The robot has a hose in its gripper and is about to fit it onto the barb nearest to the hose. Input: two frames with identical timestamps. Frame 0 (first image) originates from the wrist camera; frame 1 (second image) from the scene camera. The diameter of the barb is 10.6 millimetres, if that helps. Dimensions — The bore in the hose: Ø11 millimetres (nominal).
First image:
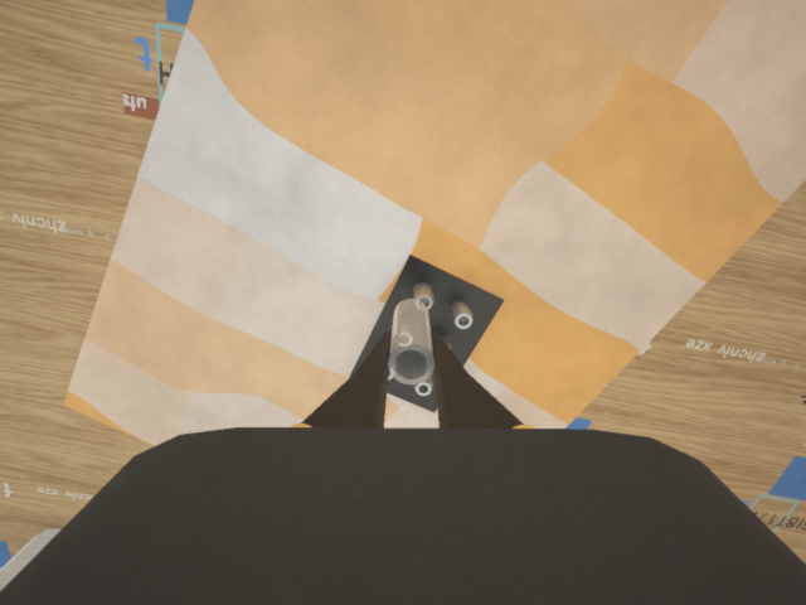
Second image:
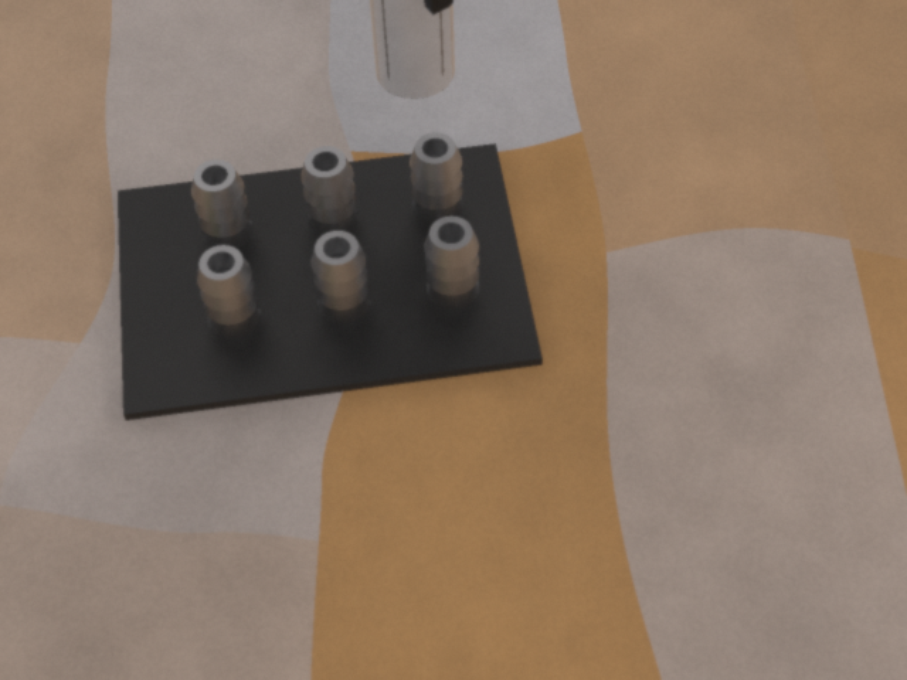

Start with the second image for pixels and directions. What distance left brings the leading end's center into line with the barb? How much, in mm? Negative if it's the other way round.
-3.1

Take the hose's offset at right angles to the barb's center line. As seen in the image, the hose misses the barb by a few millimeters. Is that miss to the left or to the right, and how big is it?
To the left, 3.1 mm

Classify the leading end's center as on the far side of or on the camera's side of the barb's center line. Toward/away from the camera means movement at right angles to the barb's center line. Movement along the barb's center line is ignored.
Far side

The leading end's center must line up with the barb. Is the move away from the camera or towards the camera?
Towards

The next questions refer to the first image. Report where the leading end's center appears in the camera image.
(411, 314)

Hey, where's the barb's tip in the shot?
(424, 302)

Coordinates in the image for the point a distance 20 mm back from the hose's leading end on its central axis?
(411, 333)

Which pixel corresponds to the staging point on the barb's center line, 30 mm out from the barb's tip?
(426, 328)

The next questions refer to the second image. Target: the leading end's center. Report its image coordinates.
(415, 71)

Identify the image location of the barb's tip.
(435, 147)

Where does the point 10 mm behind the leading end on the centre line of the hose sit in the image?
(413, 33)

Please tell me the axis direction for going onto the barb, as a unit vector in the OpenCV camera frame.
[0.02, 0.57, 0.82]

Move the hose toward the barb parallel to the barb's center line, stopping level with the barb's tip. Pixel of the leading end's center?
(418, 128)

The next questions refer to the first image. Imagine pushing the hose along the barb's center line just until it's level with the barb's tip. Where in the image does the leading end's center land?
(411, 302)
